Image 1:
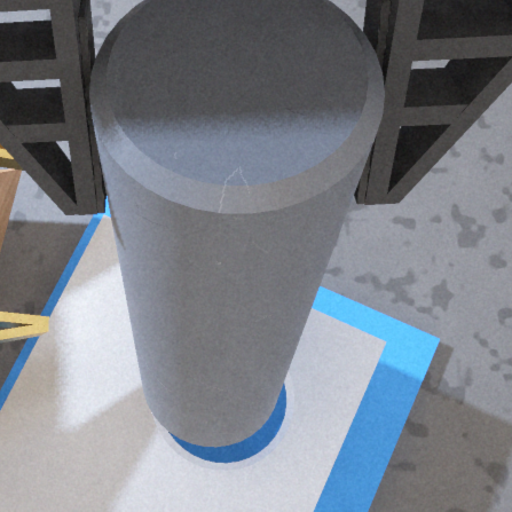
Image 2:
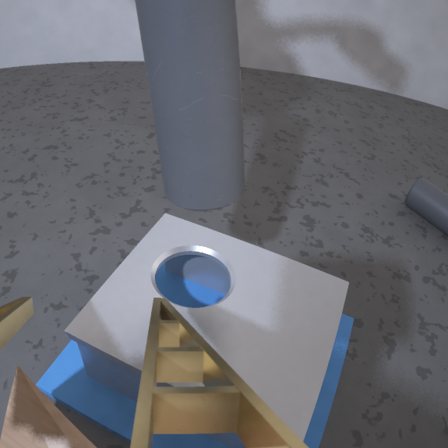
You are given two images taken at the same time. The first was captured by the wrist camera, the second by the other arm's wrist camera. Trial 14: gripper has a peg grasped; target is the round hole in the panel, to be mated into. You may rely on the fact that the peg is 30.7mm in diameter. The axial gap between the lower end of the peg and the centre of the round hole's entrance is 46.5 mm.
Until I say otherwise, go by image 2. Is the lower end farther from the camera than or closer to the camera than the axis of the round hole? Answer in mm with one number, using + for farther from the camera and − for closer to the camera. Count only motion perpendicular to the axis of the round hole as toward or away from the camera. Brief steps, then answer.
Lower end at (205, 192), round hole at (193, 274)
Gap along the axis ≈ 46.5 mm
Pushed straight in, it lands at (196, 274)
Its miss has a component of 0.3 px farther from the camera
Scale that way ≈ 1.57 px/mm
Offset = 0.3 / 1.57 = 0.2 mm
Final answer: 0.2
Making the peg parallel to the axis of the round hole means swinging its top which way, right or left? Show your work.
Lower end at (205, 192)
50 mm back along its center line: (192, 64)
If it were straight, that would be at (217, 67)
The difference has a component of 24.9 px left
At about 3.12 px/mm, that's 24.9 / 3.12 = 8.0 mm
Its top leans asin(8.0 / 50) = 9° that way, so its lower end points right
Final answer: Right
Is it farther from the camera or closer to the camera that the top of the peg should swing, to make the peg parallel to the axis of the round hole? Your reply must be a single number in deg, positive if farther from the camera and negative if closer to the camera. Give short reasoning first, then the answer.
If it were straight, the peg would be seen about 55° from end-on
It's seen about 60° from end-on
Its top leans 60 - 55 = 5° farther from the camera, so its lower end points closer to the camera
Final answer: -5
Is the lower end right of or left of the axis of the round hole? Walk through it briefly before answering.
Lower end at (205, 192), round hole at (193, 274)
Gap along the axis ≈ 46.5 mm
Pushed straight in, it lands at (196, 274)
Its miss has a component of 2.7 px right
Scale that way ≈ 2.14 px/mm
Offset = 2.7 / 2.14 = 1.3 mm
Final answer: Right
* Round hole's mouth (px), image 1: (220, 395)
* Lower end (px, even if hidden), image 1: (209, 379)
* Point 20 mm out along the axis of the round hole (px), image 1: (216, 387)
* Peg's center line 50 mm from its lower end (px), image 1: (216, 300)
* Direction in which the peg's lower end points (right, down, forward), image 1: [0.10, 0.46, 0.88]
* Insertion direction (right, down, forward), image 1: [0.19, 0.32, 0.93]
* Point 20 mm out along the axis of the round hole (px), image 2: (196, 243)
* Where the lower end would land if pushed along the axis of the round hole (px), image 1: (221, 400)
